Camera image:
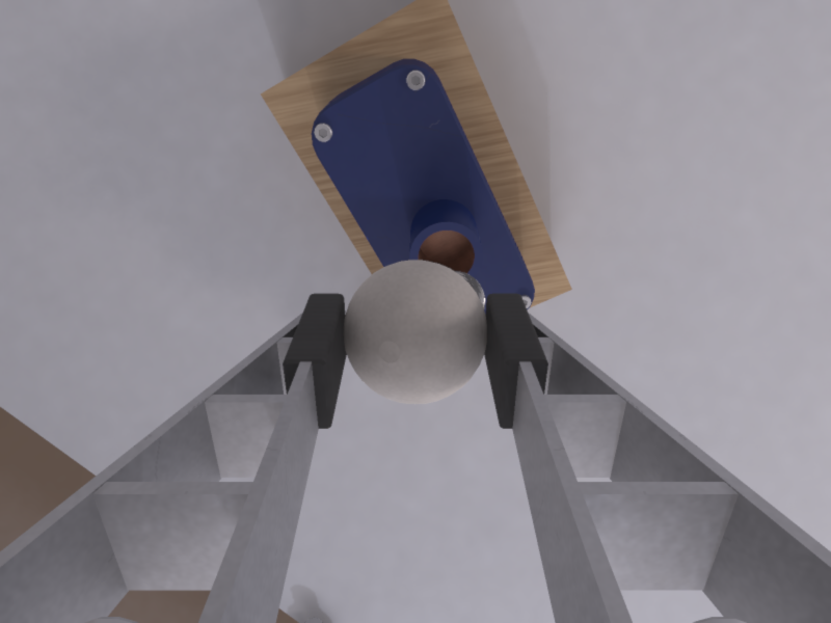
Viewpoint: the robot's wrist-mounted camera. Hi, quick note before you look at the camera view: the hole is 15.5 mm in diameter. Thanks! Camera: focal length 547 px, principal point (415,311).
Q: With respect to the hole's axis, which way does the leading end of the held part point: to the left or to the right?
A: right
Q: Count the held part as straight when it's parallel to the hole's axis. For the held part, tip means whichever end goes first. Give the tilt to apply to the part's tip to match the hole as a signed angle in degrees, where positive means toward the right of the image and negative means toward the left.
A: -16°
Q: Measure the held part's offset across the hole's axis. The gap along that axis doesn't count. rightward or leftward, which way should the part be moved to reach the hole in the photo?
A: leftward
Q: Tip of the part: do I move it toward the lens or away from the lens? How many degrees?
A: Toward the lens, 18°
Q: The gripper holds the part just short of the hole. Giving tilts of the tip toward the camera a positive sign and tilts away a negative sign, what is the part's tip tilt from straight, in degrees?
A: -18°
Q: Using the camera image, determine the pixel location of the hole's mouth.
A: (446,257)
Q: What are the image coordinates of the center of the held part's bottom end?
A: (456,299)
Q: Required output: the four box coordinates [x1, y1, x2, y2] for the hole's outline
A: [418, 230, 474, 282]
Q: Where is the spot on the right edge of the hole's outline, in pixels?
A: (474,253)
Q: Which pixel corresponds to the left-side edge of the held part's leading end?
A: (429,301)
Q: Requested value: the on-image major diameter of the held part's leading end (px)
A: 57 px
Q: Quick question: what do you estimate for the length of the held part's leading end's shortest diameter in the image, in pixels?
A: 54 px
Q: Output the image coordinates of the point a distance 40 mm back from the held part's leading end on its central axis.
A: (396,346)
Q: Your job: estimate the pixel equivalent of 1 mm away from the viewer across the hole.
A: 3.4
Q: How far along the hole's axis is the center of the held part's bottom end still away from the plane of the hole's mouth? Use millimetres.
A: 25 mm
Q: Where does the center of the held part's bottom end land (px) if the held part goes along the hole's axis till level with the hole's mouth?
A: (451,256)
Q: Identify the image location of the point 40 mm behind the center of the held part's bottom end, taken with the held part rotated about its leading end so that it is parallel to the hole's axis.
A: (471,408)
